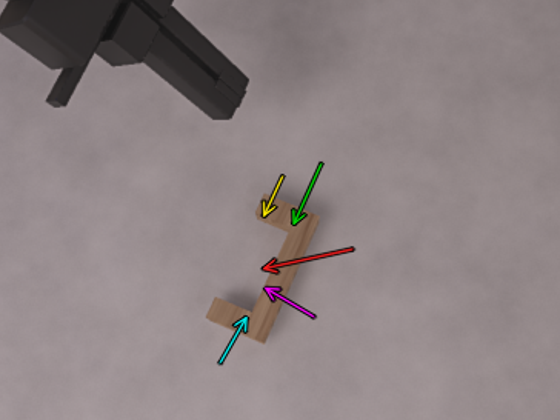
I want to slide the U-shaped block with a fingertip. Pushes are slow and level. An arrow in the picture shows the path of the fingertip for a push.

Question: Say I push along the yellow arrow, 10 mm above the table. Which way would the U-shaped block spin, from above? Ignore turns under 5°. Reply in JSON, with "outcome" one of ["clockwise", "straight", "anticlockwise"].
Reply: {"outcome": "anticlockwise"}
